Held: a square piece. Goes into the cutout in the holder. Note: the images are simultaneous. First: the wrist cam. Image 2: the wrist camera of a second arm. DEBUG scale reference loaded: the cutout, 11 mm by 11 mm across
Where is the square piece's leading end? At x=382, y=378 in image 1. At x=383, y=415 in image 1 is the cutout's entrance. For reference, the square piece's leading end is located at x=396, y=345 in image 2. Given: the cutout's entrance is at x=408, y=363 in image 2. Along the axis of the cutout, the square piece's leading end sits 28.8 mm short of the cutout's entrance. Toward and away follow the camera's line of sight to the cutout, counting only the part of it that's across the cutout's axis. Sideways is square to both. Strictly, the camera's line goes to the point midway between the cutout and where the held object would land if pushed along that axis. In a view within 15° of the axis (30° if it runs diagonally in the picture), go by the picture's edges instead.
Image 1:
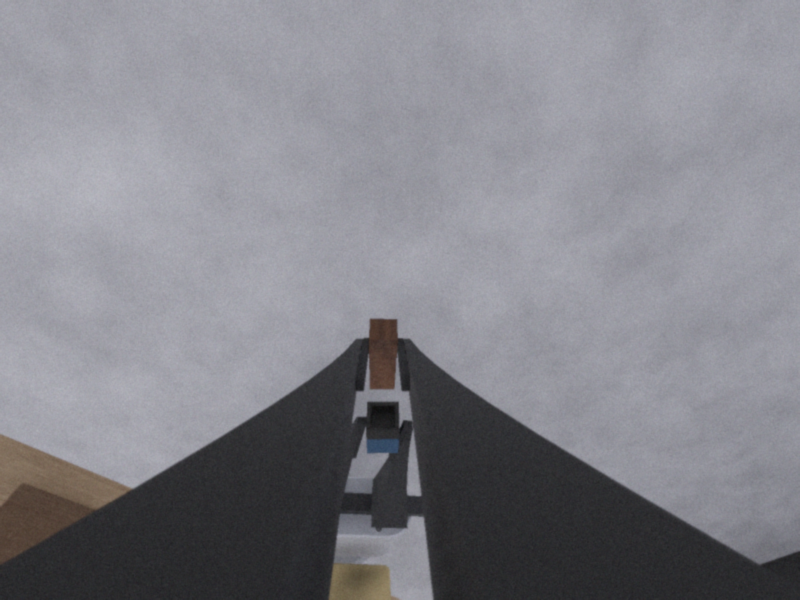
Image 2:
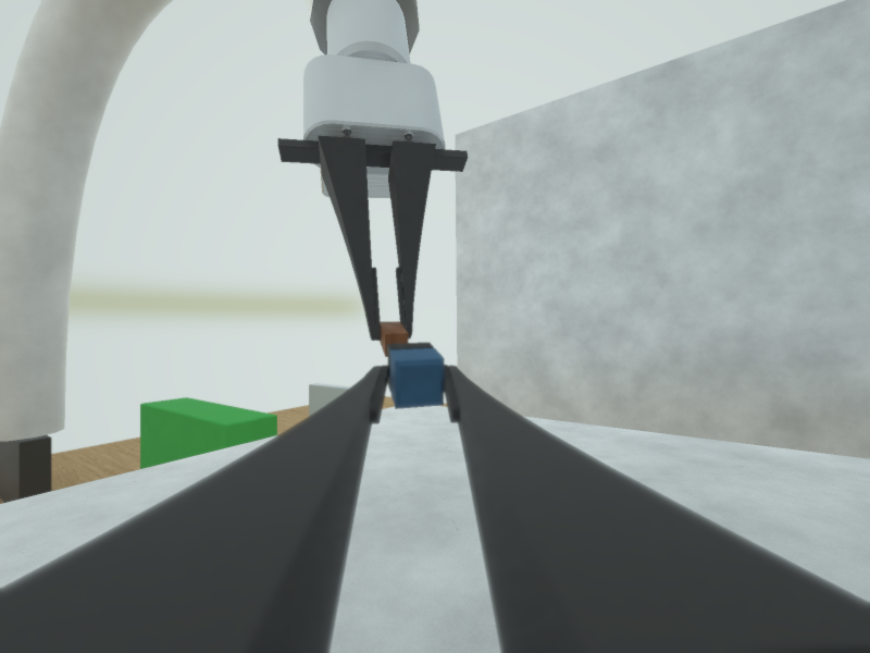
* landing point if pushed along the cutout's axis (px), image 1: x=381, y=415
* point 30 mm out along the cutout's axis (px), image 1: x=383, y=377
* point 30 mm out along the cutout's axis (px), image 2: x=397, y=344
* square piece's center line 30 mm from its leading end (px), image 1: x=383, y=329
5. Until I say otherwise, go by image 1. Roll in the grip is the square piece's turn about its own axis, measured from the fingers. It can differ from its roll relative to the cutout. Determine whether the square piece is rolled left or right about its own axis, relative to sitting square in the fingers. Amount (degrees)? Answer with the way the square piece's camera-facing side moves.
0°
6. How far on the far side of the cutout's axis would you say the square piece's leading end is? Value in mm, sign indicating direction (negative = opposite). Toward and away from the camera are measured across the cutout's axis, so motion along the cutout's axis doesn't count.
0.1
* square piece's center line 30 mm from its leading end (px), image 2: x=389, y=331
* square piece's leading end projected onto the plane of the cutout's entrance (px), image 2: x=406, y=363
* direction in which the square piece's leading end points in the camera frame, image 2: [0.21, 0.18, -0.96]
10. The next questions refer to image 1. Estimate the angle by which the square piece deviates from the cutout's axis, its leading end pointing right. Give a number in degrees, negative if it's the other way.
0
